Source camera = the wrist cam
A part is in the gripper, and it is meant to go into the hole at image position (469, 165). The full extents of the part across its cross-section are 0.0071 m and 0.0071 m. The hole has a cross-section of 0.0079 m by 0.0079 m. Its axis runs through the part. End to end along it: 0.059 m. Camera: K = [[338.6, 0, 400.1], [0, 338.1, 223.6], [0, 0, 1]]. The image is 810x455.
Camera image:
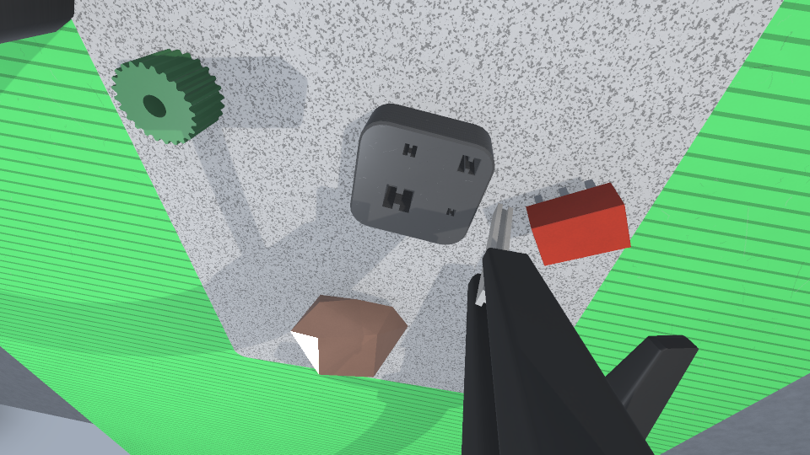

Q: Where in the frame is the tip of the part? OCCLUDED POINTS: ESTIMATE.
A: (502, 211)

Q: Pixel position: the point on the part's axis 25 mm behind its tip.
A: (498, 241)

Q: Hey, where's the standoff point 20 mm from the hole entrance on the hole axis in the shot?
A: (469, 190)

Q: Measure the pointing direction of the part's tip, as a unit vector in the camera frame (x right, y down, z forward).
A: [0.31, -0.52, 0.80]

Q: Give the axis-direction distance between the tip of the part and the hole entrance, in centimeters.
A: 0.10 cm

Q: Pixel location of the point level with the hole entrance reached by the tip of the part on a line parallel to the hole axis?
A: (502, 210)

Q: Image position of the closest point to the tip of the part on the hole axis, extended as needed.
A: (469, 166)

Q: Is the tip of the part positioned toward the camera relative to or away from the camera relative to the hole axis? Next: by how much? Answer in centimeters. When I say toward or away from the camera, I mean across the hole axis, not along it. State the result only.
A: away, 2.57 cm

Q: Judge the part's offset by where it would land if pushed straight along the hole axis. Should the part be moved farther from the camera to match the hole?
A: No

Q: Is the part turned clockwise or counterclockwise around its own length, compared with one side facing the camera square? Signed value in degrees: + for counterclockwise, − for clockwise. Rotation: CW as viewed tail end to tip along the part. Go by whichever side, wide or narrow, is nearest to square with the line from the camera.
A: -15

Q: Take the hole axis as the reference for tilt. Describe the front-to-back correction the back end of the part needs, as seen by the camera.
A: Leaning away from the camera
